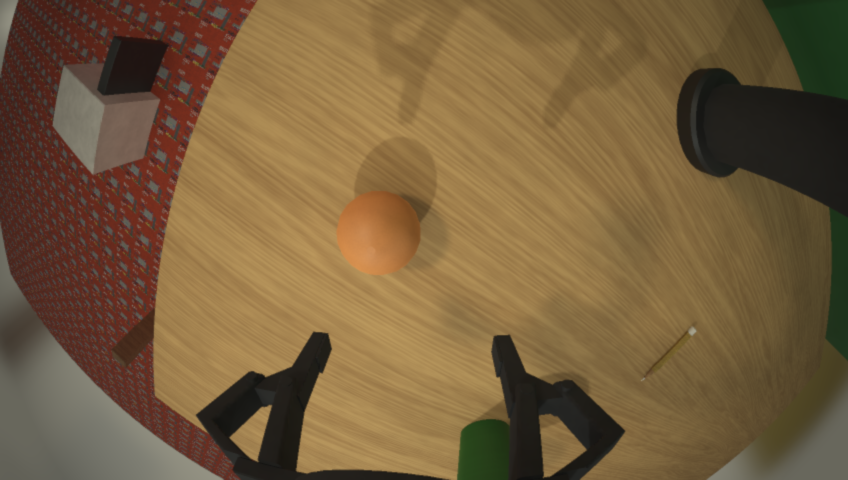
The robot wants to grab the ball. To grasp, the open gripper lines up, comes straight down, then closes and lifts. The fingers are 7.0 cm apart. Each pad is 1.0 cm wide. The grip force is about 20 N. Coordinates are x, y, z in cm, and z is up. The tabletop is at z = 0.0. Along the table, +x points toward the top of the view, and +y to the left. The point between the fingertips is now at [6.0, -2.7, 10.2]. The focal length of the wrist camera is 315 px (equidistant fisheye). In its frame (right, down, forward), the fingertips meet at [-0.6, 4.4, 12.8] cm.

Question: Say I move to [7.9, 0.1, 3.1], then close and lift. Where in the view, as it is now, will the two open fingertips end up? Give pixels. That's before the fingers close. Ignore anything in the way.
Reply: [316, 236] and [429, 236]

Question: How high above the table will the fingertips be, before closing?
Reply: 3.1 cm

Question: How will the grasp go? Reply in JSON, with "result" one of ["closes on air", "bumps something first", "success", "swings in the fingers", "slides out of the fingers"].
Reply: {"result": "success"}

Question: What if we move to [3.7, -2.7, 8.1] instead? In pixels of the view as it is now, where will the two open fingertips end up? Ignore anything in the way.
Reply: [347, 347] and [480, 349]

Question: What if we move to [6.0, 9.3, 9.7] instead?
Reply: [155, 308] and [241, 321]

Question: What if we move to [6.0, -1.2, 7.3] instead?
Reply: [318, 302] and [453, 305]

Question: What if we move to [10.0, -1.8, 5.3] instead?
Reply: [330, 216] and [466, 215]
